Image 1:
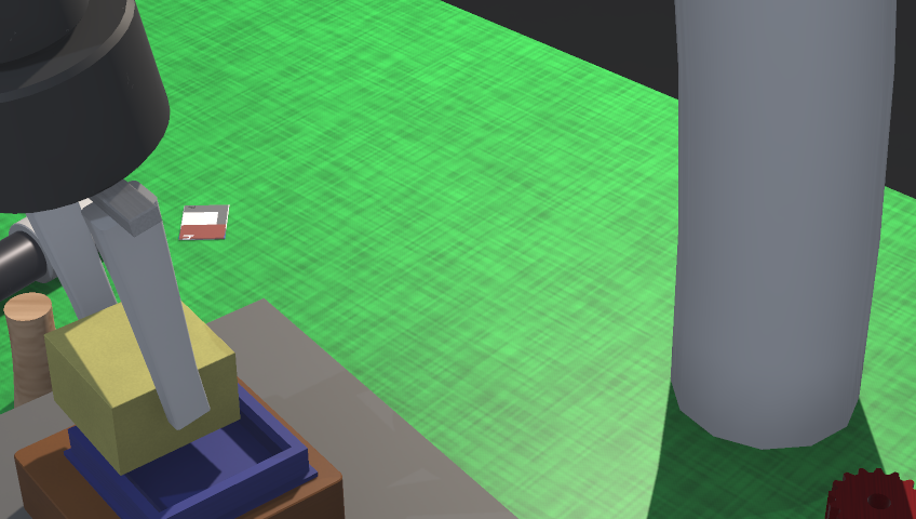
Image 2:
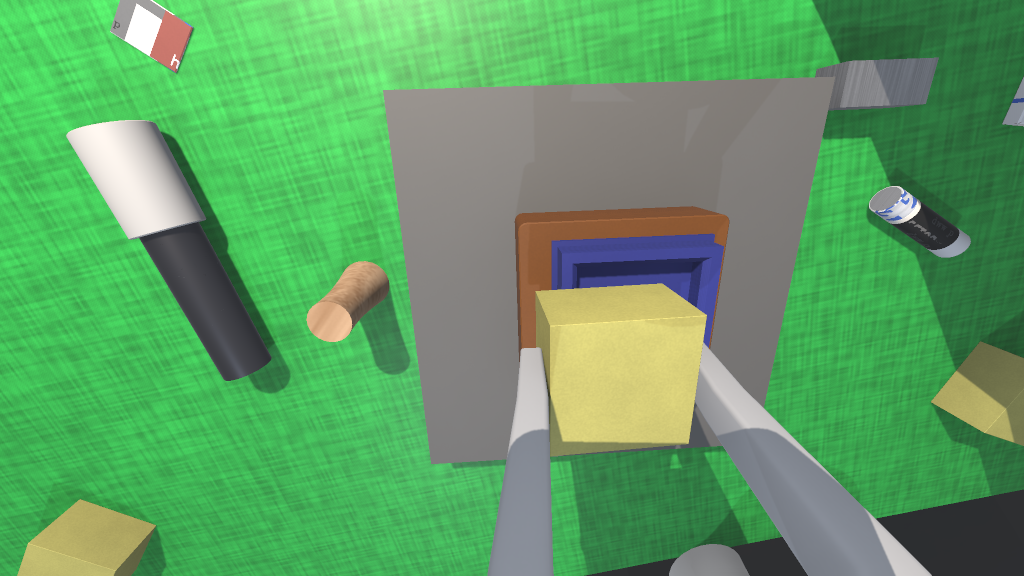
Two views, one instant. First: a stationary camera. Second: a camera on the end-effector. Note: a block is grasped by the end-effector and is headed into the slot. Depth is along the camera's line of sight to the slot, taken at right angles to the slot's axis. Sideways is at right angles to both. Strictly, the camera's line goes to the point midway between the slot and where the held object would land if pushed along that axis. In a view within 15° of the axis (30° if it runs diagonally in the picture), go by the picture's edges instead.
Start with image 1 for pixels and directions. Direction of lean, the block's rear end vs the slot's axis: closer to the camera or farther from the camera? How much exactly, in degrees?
Closer, 2°
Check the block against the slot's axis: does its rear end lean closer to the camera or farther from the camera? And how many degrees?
Closer, 2°
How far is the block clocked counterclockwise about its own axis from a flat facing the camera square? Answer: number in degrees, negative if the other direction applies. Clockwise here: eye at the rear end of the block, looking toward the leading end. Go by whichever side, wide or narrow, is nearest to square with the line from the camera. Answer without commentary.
26
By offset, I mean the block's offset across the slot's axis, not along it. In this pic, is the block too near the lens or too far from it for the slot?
Too far
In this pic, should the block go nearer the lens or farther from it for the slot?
Nearer
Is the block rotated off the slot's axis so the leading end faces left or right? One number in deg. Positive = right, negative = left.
-1
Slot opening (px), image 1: (186,438)
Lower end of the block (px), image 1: (146,410)
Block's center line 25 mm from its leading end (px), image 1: (139,351)
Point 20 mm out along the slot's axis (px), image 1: (180,391)
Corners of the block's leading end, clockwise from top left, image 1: (54,400), (170,349), (240,419), (120,476)
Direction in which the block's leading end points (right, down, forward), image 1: [-0.01, 0.80, 0.60]
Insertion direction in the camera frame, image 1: [0.01, 0.81, 0.58]
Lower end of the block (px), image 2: (596,344)
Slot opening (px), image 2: (637,324)
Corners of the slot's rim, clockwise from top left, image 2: (578,268), (705,262), (690,374), (575,380)
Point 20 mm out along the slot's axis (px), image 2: (659,350)
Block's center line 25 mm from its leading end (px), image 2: (620,383)
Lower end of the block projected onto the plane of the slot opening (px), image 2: (594,339)
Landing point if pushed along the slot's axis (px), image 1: (148,419)
